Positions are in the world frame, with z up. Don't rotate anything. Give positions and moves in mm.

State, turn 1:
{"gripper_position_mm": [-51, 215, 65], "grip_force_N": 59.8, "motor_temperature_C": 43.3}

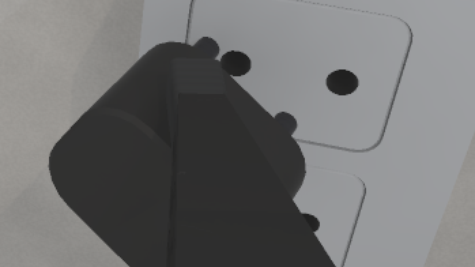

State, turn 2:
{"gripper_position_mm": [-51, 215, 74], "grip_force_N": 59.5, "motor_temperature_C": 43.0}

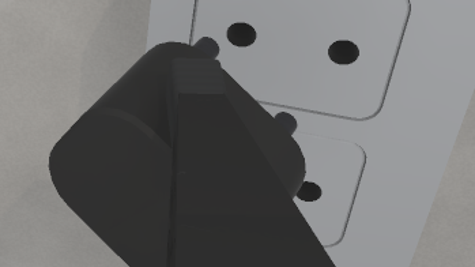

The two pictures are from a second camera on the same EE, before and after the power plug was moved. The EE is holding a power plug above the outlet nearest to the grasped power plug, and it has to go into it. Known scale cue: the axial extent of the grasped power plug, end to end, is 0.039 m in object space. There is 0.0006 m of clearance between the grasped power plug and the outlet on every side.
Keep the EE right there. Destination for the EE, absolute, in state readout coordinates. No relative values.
[-51, 215, 74]
